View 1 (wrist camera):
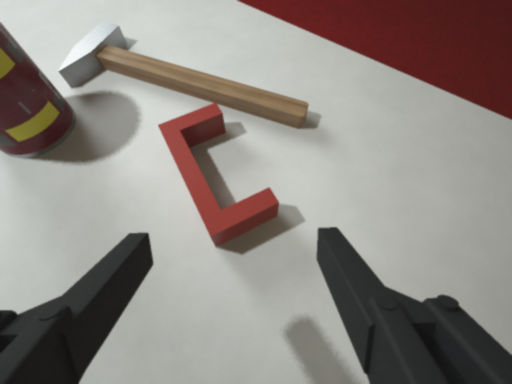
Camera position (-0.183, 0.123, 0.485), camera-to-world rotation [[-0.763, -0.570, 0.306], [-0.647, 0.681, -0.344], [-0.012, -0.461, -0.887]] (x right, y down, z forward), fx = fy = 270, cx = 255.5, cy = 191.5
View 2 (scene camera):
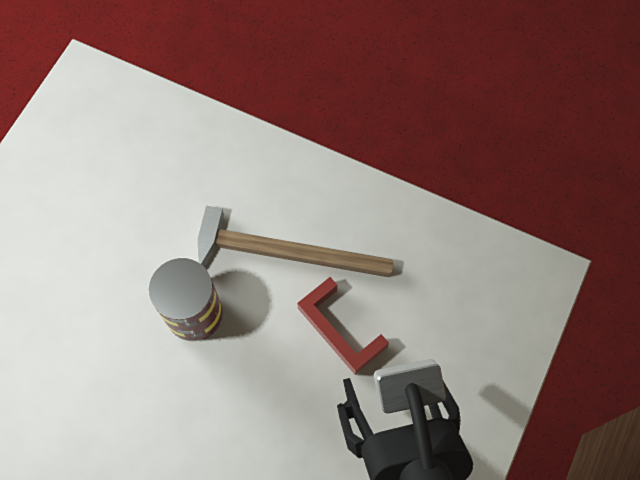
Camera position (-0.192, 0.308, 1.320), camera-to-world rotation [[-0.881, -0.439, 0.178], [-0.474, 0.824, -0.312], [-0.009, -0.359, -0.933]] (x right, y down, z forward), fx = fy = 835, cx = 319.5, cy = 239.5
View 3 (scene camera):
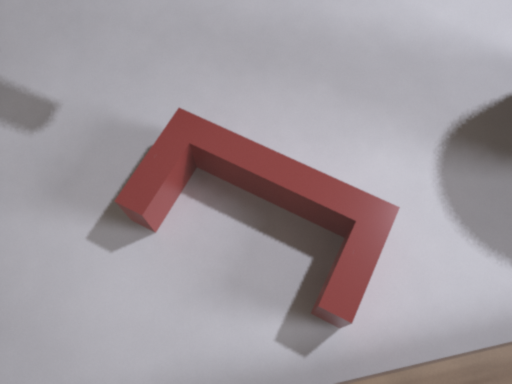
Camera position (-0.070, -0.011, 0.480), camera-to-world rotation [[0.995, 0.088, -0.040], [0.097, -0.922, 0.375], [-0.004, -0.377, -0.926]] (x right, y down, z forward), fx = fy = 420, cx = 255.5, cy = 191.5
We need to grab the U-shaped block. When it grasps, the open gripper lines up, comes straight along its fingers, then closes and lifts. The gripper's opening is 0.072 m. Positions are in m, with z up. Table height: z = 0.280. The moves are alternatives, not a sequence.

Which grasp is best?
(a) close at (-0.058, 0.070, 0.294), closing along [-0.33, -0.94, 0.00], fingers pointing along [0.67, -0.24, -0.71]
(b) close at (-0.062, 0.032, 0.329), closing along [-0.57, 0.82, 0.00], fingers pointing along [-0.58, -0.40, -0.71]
(a)

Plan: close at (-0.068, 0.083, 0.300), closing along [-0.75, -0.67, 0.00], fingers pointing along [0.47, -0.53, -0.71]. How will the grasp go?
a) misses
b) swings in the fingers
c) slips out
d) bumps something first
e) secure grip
e

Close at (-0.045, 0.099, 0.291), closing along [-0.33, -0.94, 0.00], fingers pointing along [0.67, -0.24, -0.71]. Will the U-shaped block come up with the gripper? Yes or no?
No
